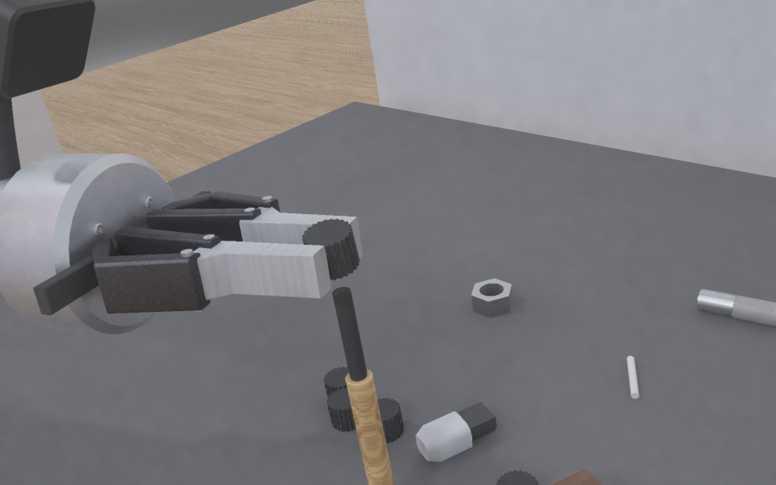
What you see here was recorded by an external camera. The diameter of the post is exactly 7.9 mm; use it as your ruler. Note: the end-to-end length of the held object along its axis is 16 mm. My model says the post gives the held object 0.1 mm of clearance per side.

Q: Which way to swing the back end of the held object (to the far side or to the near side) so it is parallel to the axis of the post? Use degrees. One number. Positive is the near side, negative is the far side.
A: -6

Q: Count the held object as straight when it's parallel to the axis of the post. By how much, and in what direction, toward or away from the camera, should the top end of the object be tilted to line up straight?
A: 6° away from the camera

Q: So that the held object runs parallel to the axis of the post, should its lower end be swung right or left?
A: left
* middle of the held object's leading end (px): (335, 265)
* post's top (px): (341, 291)
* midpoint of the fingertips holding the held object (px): (339, 255)
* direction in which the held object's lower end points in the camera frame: [0.18, 0.81, 0.56]
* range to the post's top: 31.5 cm
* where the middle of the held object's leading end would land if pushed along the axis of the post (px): (341, 291)
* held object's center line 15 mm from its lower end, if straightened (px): (329, 232)
